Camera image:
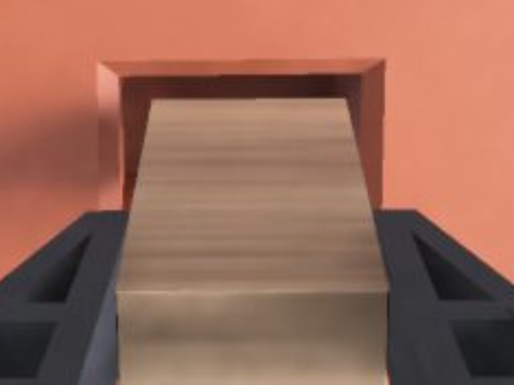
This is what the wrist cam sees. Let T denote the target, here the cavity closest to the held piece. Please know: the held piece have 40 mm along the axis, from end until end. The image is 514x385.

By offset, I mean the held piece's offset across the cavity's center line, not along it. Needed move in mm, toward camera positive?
-1.5 mm

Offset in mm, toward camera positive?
1.5 mm

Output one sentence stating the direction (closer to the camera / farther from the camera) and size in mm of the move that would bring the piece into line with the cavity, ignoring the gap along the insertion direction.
Move it 1.5 mm farther from the camera.

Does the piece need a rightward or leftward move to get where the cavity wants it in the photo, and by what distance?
Leftward, 0.9 mm

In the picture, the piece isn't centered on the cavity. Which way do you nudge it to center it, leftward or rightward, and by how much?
Leftward, 0.9 mm

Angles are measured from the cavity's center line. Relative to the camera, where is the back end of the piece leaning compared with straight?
Away from the camera

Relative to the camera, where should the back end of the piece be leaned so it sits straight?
Toward the camera

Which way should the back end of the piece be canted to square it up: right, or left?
It should be canted right.
